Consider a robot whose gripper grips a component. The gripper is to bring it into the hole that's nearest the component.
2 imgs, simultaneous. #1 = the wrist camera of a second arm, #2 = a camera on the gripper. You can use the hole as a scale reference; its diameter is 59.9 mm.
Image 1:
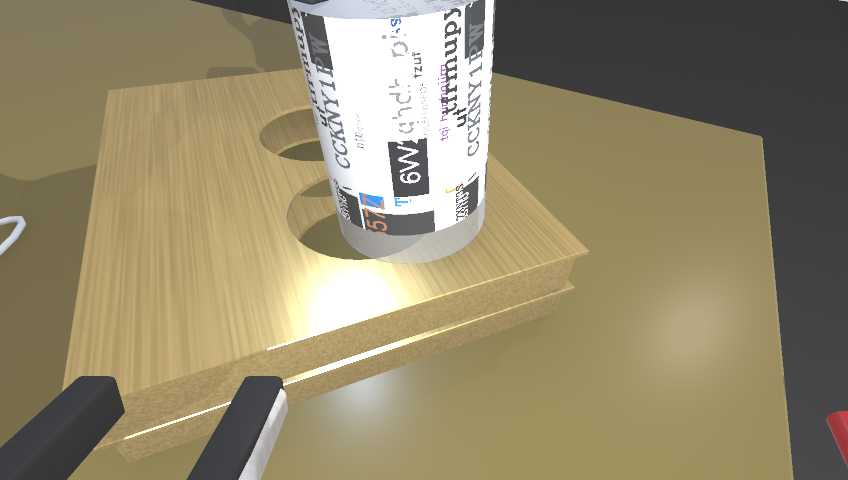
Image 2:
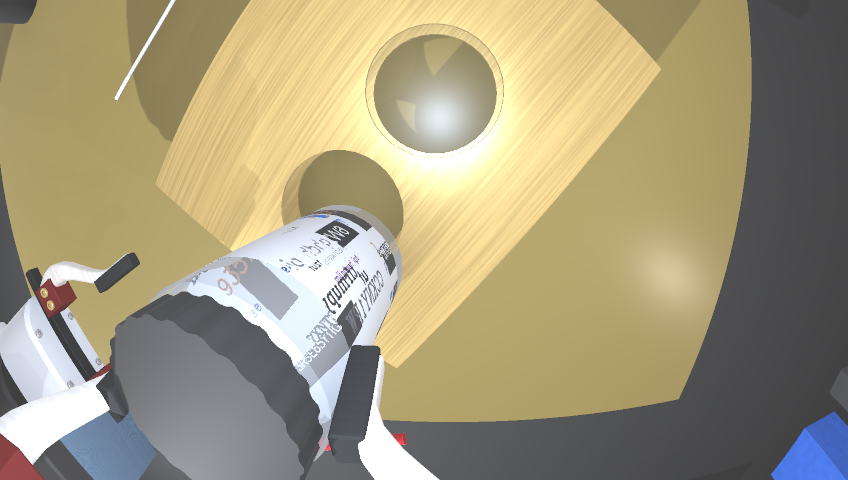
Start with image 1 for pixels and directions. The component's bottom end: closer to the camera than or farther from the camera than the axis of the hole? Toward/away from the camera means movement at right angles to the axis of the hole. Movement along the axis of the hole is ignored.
closer

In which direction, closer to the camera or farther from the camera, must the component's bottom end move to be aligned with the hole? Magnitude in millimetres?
10 mm farther

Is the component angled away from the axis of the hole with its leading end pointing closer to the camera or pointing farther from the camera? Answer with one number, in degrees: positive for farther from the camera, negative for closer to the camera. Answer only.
+1
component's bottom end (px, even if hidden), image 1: (412, 216)
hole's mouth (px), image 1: (361, 209)
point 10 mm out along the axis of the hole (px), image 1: (360, 189)
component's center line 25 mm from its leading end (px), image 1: (407, 161)
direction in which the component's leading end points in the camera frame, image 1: [0.05, 0.73, 0.68]
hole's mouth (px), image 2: (339, 214)
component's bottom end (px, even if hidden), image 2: (344, 262)
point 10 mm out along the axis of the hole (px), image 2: (333, 220)
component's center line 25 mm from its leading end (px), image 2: (326, 281)
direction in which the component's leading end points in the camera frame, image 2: [0.11, -0.25, 0.96]
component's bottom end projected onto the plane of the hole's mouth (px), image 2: (347, 259)
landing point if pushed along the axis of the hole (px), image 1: (411, 224)
